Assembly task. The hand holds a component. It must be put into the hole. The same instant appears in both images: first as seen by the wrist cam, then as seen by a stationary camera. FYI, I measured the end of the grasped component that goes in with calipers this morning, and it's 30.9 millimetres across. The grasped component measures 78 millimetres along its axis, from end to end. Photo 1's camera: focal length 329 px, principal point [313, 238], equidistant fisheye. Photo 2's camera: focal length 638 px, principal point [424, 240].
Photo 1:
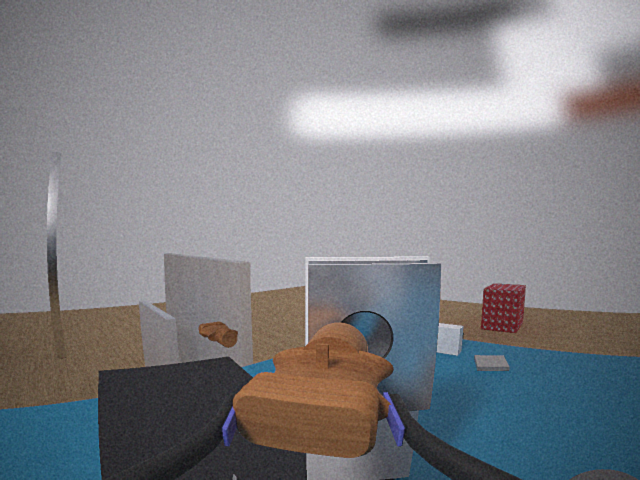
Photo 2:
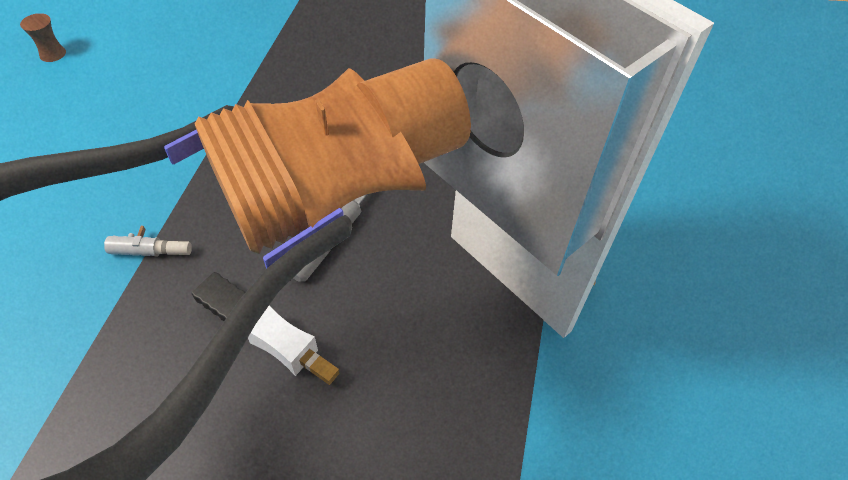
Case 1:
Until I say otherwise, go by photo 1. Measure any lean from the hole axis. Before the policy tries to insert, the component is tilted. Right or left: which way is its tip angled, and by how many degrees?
Right, 13 degrees
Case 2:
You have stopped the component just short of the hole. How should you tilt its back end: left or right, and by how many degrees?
Right, 13°
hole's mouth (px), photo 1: [363, 340]
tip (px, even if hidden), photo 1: [339, 349]
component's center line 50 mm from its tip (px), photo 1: [319, 390]
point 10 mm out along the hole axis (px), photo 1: [366, 346]
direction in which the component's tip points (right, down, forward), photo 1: [0.23, -0.02, 0.97]
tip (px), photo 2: [448, 102]
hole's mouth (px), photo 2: [485, 111]
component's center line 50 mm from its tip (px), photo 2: [309, 153]
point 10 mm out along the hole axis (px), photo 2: [463, 125]
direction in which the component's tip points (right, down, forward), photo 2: [0.88, -0.38, 0.28]
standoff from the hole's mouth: 3.6 mm
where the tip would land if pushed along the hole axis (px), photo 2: [456, 97]
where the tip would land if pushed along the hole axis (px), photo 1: [339, 346]
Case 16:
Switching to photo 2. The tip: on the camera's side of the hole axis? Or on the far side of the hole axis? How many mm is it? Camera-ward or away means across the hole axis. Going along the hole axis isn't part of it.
far side, 10.7 mm
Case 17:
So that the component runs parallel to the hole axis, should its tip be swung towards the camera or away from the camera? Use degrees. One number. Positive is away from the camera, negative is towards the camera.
9
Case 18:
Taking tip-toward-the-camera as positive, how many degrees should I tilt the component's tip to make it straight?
-9 degrees
